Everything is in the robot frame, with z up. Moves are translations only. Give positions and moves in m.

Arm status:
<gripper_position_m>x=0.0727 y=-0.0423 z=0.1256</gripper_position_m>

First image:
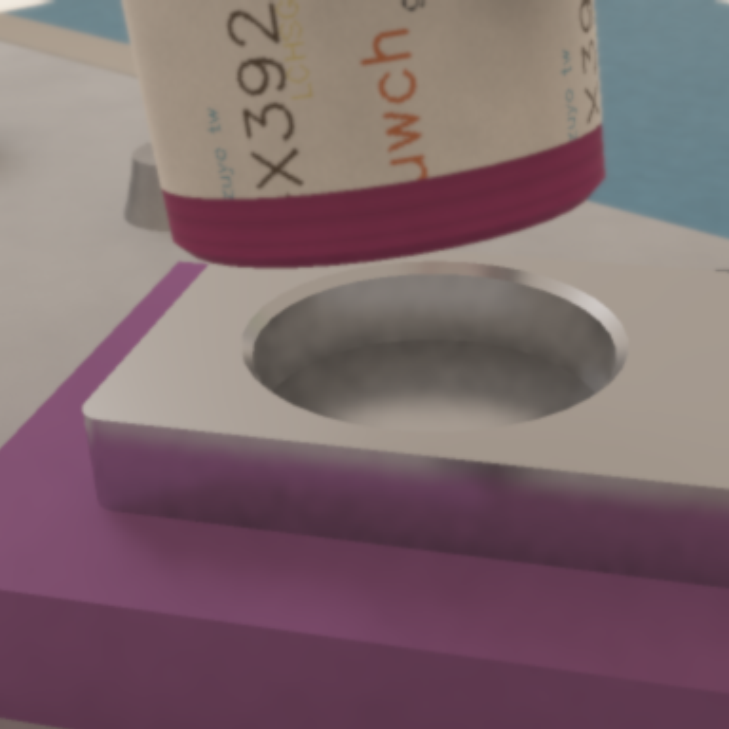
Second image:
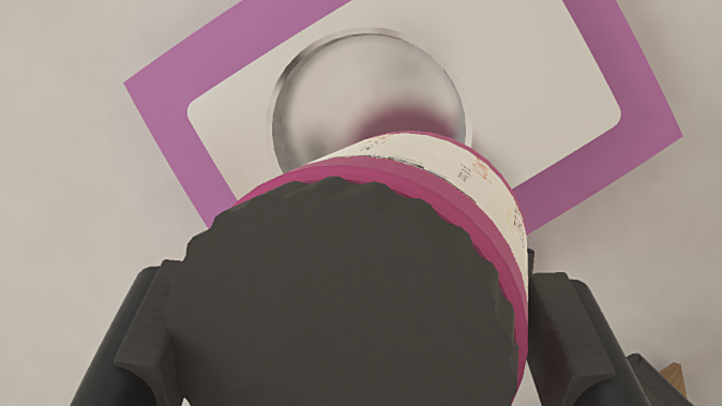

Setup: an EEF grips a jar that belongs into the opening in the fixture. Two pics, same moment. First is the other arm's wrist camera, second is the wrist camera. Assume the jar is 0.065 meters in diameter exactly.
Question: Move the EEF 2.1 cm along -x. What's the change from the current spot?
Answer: x=-0.0210 y=0.0000 z=0.0000
